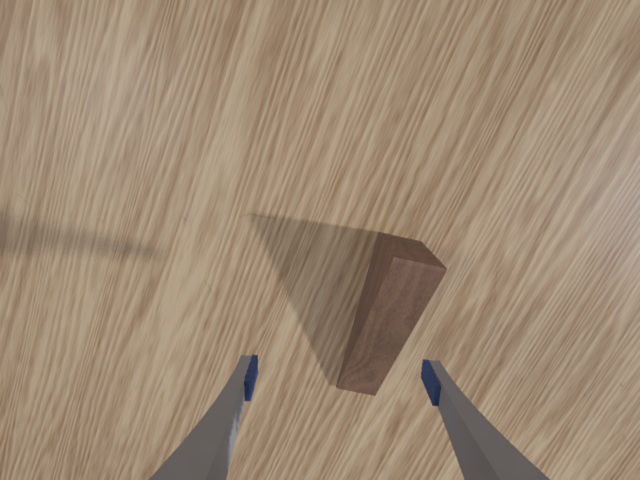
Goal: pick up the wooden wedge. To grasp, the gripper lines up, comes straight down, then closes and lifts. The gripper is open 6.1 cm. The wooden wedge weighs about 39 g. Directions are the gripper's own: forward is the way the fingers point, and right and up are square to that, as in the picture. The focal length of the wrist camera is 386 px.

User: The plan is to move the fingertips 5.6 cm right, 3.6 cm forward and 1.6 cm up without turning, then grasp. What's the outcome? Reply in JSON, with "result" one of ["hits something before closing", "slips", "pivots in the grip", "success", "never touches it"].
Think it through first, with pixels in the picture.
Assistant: Open fingertips: (393, 290) and (527, 294)
Their height above the table: 4.8 cm
Way in: clear.
Between the pads: nothing. They close 0.4 cm short of it.
Answer: {"result": "never touches it"}

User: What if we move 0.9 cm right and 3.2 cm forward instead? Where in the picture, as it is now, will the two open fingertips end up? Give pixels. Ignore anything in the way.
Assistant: (289, 323) and (423, 327)

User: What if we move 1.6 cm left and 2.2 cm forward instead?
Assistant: (228, 332) and (370, 336)

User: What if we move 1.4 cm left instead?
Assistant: (219, 362) and (382, 366)

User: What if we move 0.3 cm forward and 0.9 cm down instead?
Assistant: (259, 379) and (416, 383)
